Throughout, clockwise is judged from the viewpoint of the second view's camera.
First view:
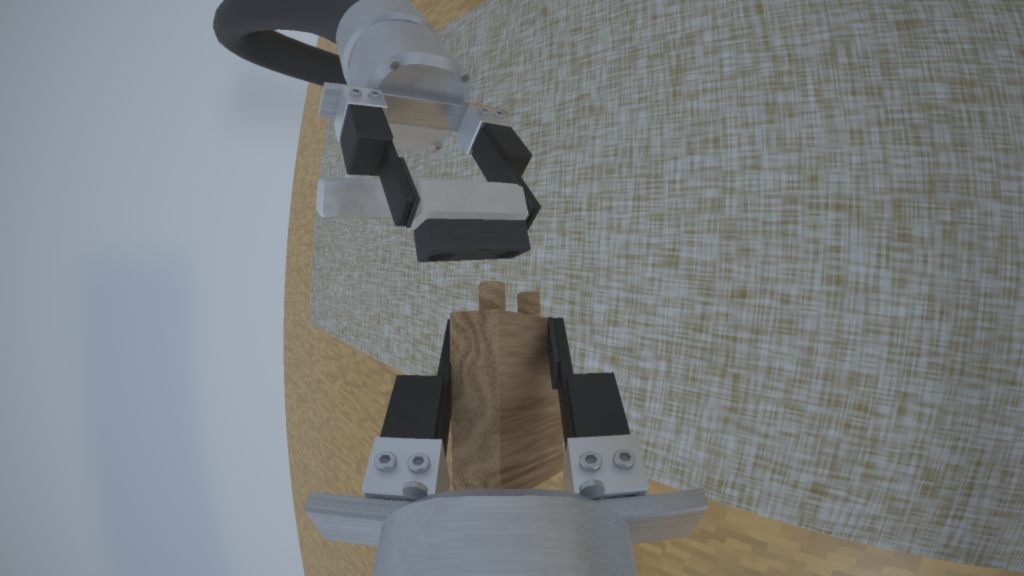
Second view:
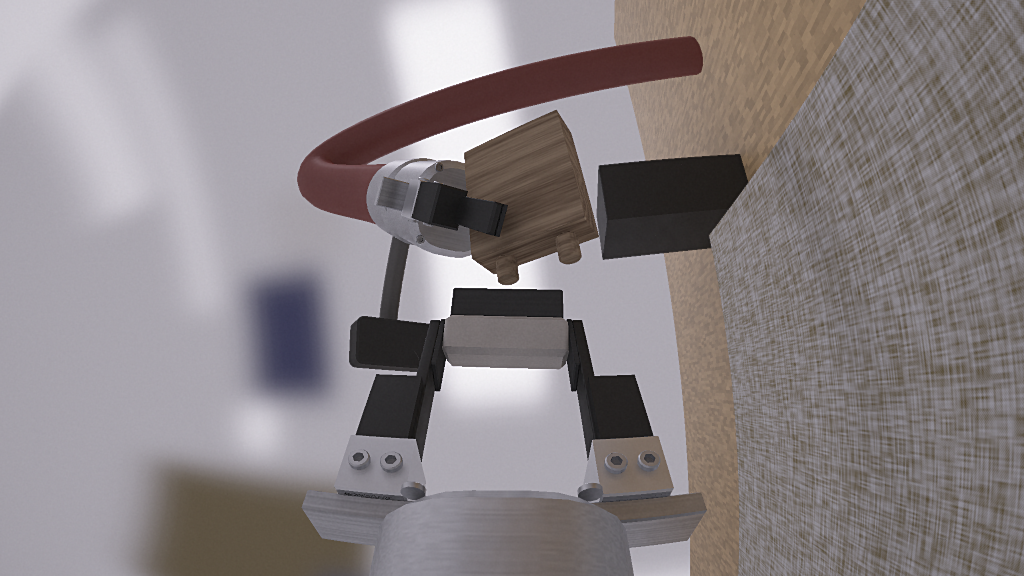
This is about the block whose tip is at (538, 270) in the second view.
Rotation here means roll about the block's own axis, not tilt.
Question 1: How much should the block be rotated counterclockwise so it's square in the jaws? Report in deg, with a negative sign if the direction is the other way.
28.8
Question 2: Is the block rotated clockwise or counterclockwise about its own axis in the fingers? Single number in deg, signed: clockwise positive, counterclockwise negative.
28.8
